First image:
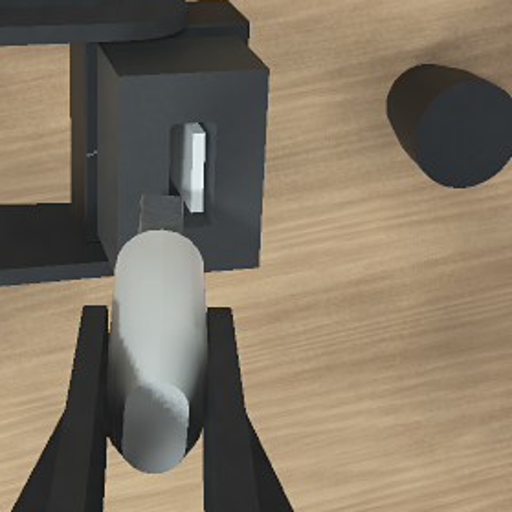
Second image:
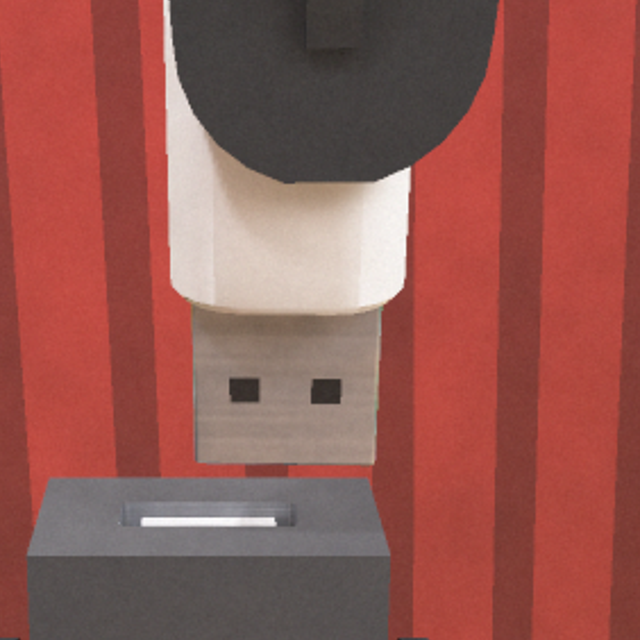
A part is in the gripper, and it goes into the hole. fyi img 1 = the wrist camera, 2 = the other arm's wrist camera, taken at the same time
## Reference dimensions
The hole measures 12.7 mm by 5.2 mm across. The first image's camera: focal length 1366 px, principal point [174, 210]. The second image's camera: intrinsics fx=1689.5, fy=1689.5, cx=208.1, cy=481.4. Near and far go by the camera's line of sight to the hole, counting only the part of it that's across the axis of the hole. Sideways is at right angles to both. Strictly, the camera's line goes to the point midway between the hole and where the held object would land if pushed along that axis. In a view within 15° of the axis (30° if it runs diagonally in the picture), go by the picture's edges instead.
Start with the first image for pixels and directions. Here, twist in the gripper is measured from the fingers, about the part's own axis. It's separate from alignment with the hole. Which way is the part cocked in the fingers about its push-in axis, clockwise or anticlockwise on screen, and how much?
clockwise, 3°
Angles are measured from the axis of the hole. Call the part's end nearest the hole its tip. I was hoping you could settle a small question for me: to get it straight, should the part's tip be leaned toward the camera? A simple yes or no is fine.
Yes
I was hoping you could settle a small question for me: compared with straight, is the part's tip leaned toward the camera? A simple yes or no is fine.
No
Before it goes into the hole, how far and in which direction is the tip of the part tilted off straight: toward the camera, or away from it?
7° away from the camera
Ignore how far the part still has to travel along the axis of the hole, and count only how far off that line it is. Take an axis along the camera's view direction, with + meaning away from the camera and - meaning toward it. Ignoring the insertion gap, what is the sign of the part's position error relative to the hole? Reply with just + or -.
+
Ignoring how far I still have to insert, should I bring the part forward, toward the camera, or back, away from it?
I should bring it forward.
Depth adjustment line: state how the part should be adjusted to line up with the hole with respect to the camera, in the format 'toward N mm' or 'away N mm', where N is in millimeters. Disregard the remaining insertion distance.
toward 2.1 mm
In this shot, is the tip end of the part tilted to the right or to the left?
It's tilted to the right.
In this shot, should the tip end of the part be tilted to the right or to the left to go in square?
It should be tilted to the left.
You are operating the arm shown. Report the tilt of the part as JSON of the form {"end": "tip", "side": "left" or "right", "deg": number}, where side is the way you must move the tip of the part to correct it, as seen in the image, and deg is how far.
{"end": "tip", "side": "left", "deg": 11}
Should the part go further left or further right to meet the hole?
right
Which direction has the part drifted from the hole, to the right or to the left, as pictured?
It has drifted to the left.
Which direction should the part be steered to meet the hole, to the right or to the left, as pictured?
It should be steered to the right.
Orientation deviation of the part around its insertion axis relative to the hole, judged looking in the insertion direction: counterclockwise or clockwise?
clockwise
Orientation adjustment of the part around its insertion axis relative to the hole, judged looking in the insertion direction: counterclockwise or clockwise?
counterclockwise
